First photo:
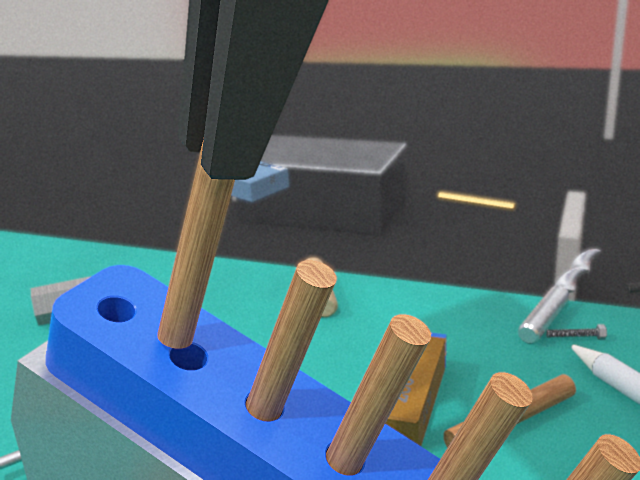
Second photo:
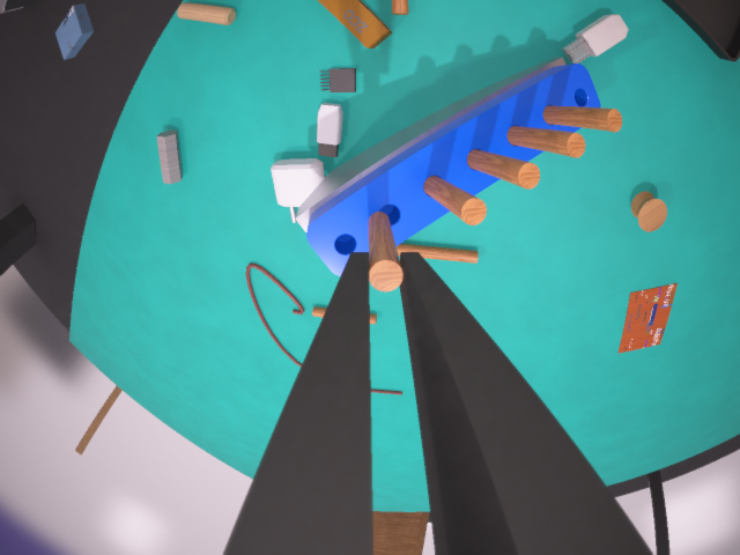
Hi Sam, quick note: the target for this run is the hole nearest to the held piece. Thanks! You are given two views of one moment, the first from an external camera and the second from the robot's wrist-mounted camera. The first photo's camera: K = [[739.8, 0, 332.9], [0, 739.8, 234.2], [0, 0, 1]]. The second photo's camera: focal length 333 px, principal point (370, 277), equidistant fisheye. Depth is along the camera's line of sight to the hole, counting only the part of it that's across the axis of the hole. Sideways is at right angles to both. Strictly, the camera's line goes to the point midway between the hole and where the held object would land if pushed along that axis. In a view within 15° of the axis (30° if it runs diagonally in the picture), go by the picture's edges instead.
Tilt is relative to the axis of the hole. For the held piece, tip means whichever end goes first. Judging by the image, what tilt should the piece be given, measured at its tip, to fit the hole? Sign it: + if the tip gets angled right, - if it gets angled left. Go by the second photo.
-4°
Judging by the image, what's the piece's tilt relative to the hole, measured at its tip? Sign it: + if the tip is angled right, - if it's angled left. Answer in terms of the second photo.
4°
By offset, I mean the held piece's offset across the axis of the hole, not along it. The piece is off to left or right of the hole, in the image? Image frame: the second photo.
Left
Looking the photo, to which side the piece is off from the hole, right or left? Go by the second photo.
Left
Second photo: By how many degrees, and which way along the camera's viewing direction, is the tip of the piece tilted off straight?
6° away from the camera
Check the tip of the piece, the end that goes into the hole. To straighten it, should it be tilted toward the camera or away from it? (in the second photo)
Toward the camera
